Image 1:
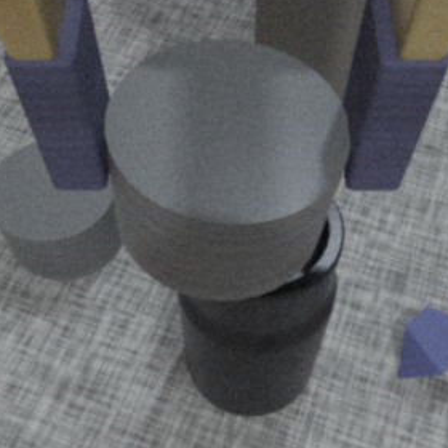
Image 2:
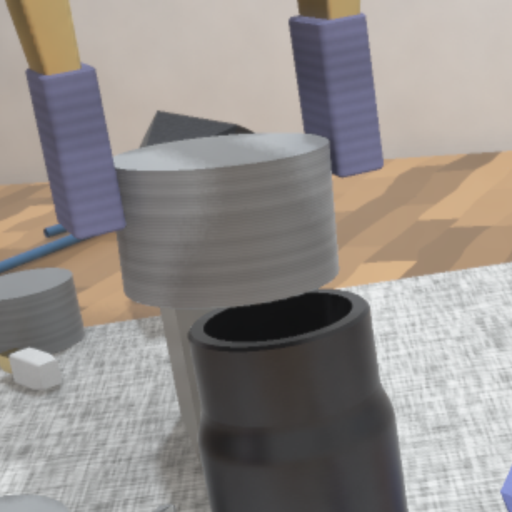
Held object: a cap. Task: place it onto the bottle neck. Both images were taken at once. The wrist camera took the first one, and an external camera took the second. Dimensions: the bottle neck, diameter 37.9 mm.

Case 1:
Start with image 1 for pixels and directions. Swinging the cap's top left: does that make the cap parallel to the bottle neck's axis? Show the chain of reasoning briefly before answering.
Lower end at (219, 211)
20 mm back along its center line: (226, 145)
If it were straight, that would be at (218, 146)
The difference has a component of 8.1 px right
At about 5.52 px/mm, that's 8.1 / 5.52 = 1.5 mm
Its top leans asin(1.5 / 20) = 4° that way, so its lower end points left
So: Yes
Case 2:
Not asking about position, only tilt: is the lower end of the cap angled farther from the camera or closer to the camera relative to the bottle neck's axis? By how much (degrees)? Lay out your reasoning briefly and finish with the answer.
If it were straight, the cap would be seen about 36° from end-on
It's seen about 37° from end-on
Its top leans 37 - 36 = 1° farther from the camera, so its lower end points closer to the camera
So: Closer, 1°
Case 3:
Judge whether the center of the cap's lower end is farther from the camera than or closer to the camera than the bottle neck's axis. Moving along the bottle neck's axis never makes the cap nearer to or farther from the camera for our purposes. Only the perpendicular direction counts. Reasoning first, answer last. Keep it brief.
Image 1: lower end at (219, 211), bottle neck at (261, 226)
Image 2: lower end at (231, 280), bottle neck at (277, 316)
Let g be the gap along the axis, d the offset away from image 1's camera, and s the offset to the right in image 1
s ≈ -9.3 mm
In image 1 it looks 2.3 mm out along the axis: 0.57 g + 0.82 d + 0.05 s = 2.3
In image 2 it looks 8.4 mm out along the axis: 0.96 g + 0.28 d + 0.08 s = 8.4
Solving: g = 10.7 mm, d = -4.1 mm
So: Closer
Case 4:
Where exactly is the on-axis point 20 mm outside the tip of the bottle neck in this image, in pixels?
(266, 168)
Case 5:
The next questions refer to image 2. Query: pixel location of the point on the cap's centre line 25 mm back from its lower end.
(218, 153)
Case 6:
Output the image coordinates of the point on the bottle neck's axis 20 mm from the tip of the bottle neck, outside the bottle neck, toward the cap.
(262, 221)
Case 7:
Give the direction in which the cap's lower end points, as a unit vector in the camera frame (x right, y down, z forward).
[0.09, 0.94, 0.32]
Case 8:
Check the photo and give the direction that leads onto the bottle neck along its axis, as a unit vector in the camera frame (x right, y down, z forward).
[0.15, 0.92, 0.35]
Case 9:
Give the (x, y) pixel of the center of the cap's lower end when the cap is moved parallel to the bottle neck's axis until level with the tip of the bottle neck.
(240, 331)
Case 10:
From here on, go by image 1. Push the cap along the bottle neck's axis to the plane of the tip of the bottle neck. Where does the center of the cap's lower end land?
(219, 240)
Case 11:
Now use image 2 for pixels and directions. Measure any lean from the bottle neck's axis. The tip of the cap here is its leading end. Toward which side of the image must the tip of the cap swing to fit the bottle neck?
Right
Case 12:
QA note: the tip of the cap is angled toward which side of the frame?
Left
